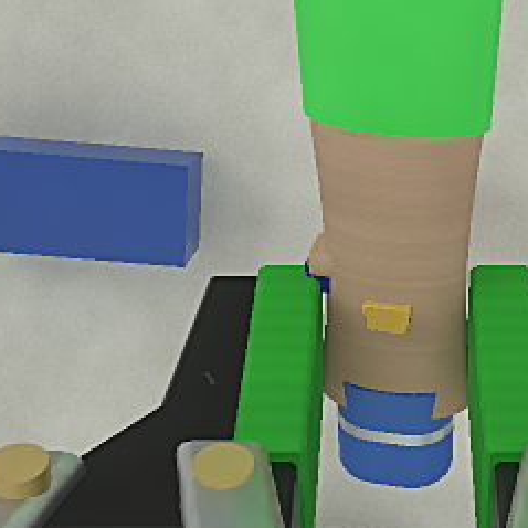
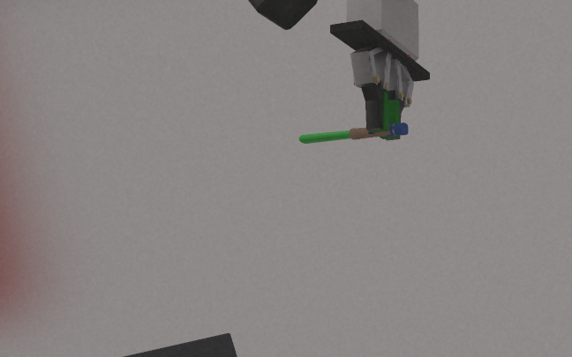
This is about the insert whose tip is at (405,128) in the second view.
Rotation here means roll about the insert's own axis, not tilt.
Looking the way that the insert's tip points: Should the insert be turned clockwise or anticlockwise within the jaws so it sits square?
Anticlockwise
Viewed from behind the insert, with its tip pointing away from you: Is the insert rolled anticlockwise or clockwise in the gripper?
Clockwise
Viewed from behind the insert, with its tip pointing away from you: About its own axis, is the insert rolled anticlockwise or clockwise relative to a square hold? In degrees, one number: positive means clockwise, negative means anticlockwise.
+12
